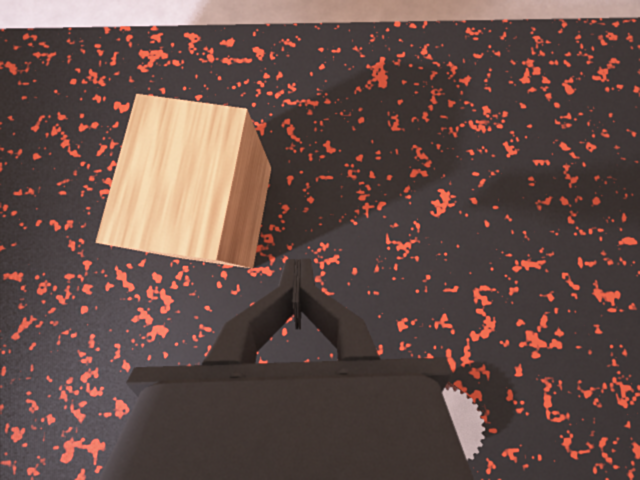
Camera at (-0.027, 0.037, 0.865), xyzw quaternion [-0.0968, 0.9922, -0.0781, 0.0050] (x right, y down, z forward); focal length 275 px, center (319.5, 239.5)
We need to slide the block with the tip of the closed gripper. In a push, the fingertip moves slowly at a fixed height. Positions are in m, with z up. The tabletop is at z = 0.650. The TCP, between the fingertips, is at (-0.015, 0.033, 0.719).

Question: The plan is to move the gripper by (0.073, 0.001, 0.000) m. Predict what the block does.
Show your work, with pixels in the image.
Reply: The push goes from (299, 272) to (163, 247).
In the image, it goes mostly left.
The center of mass is at (204, 196). Projected to the push's height, it's at (182, 179).
The push's line passes below the center of mass.
Pushing left, below the center of mass, turns it clockwise.
Answer: It slides, and turns clockwise by about 35° (seen from above).

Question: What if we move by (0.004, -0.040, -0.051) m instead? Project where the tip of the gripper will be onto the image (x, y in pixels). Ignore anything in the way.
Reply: (309, 219)

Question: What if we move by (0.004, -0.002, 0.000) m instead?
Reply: (293, 267)

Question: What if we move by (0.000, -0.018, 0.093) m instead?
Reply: (284, 167)

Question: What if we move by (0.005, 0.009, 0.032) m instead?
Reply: (278, 289)

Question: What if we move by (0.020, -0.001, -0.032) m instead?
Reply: (272, 266)

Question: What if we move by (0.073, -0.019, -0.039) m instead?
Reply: (204, 227)

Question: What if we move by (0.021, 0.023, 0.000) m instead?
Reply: (249, 308)

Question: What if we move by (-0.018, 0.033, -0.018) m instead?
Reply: (319, 337)
